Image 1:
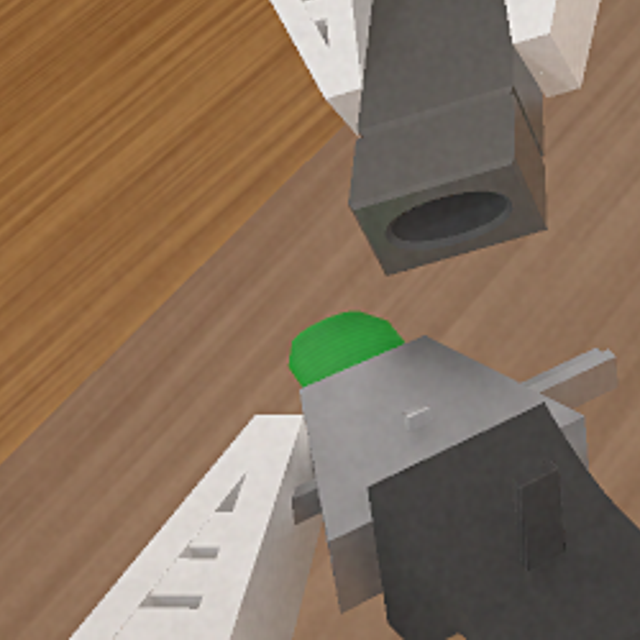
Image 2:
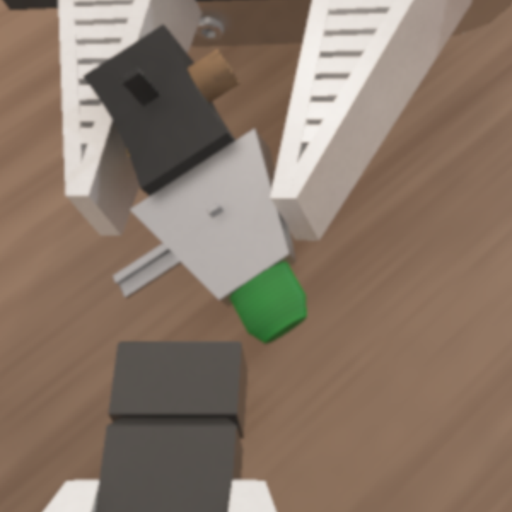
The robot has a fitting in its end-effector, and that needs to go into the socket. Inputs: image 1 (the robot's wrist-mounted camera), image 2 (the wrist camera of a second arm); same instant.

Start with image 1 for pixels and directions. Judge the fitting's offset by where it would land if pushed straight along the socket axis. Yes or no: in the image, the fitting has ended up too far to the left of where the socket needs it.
Yes
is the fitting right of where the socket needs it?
no
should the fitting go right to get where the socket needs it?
yes
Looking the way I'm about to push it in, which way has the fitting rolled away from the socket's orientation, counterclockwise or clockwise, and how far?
Clockwise, 16°.
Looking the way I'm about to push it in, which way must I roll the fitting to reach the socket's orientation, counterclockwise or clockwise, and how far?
Counterclockwise, 16°.
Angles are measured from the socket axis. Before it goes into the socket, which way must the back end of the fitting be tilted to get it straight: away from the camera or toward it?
The back end must be tilted 13° away from the camera.
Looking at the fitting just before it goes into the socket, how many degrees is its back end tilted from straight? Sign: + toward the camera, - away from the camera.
+13°
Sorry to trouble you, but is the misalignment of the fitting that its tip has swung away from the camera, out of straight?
Yes
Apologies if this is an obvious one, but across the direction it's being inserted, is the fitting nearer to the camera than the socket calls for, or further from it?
further
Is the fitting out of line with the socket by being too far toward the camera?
No
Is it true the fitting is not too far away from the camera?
No
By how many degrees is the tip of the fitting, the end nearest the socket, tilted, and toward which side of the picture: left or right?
27° to the left
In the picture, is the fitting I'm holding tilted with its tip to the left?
Yes
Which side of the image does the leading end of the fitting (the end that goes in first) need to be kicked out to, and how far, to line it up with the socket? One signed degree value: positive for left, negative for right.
-27°
